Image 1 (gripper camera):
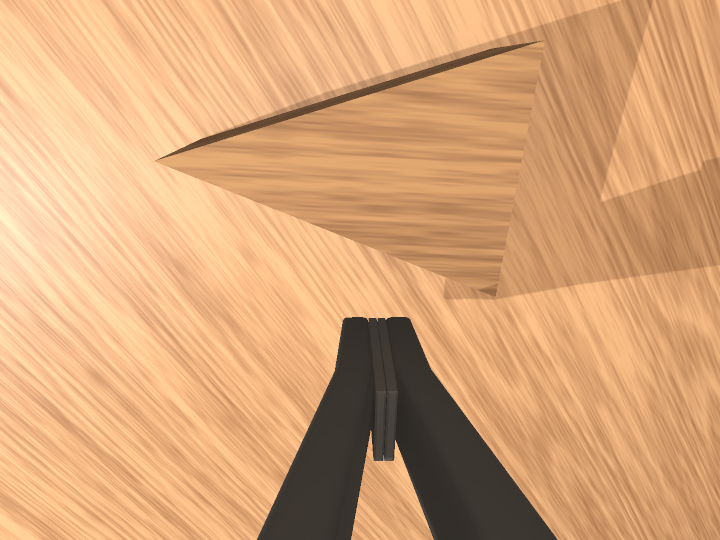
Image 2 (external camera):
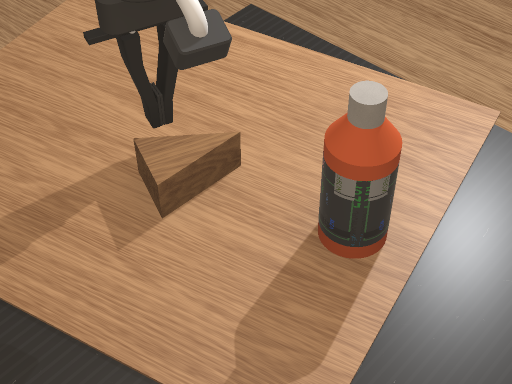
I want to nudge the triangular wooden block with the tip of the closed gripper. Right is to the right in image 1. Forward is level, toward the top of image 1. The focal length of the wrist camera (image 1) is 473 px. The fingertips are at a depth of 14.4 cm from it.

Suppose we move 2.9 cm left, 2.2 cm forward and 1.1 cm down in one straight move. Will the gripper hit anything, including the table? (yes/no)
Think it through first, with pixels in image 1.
Path of the gripper's tip: [375, 347] to [280, 269]
Height above the table: 3.7 cm to 2.6 cm
Nothing is in the way.
Answer: no

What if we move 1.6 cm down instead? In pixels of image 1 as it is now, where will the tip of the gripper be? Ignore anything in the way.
[372, 321]

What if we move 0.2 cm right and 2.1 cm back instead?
[380, 403]

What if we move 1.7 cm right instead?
[432, 346]

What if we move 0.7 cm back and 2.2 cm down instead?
[371, 330]
